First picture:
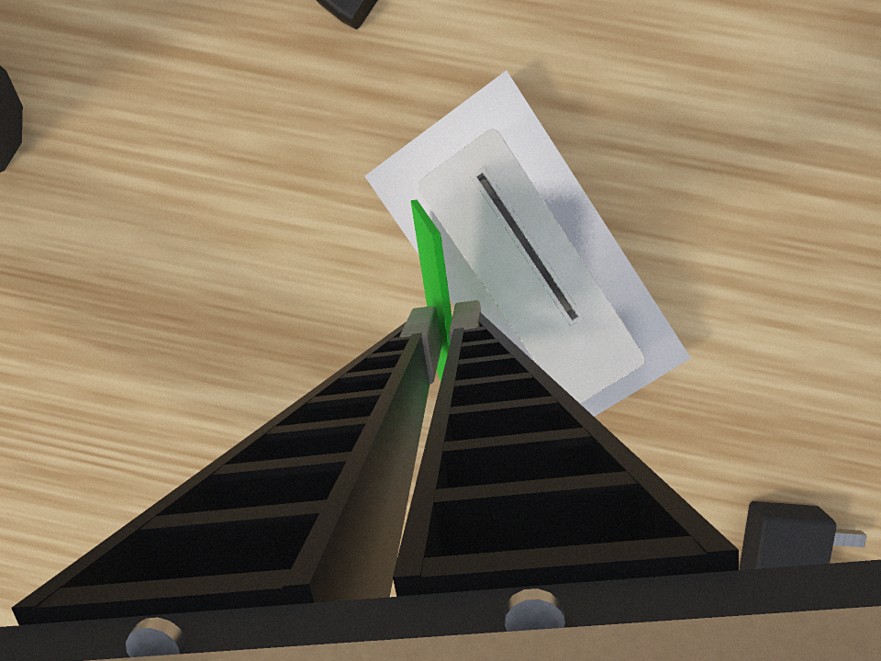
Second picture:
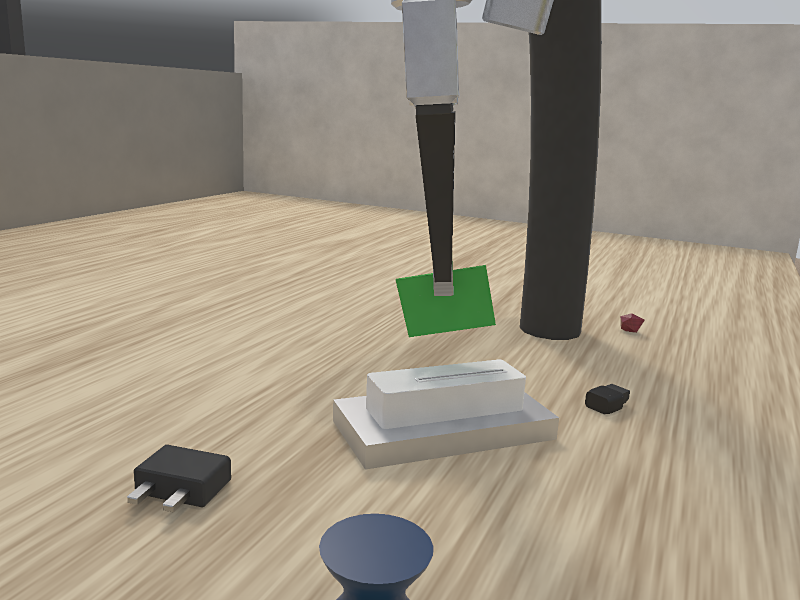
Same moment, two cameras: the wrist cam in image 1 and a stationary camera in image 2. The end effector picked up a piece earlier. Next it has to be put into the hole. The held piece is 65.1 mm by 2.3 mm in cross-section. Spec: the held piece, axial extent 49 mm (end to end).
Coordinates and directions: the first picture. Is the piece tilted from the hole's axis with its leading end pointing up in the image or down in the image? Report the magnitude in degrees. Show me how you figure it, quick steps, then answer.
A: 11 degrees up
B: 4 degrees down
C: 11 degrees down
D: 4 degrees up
Leading end at (427, 290)
30 mm back along its center line: (441, 321)
If it were straight, that would be at (416, 303)
The difference has a component of 19.0 px down in the image
At about 3.2 px/mm, that's 19.0 / 3.2 = 5.9 mm
Its back end leans asin(5.9 / 30) = 11° that way, so its leading end points up in the image
=> A
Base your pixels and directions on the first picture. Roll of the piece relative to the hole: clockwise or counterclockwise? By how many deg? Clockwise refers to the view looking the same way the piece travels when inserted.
clockwise, 27 degrees
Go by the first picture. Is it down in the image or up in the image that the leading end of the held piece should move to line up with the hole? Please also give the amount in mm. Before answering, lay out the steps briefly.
Leading end at (427, 290), hole at (528, 247)
Gap along the axis ≈ 18.7 mm
Pushed straight in, it lands at (432, 284)
Its miss has a component of 37.1 px down in the image
Scale that way ≈ 2.61 px/mm
Offset = 37.1 / 2.61 = 14.2 mm
=> up, 14.2 mm
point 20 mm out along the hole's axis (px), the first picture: (531, 251)
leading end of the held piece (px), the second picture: (451, 330)
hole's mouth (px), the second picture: (462, 374)
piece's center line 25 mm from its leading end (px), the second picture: (446, 301)
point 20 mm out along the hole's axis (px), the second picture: (464, 347)
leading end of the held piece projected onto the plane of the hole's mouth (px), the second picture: (450, 354)
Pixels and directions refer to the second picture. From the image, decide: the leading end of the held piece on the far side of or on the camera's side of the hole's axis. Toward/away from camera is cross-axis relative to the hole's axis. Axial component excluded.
far side
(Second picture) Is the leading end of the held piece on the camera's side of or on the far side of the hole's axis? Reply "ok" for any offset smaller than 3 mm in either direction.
far side
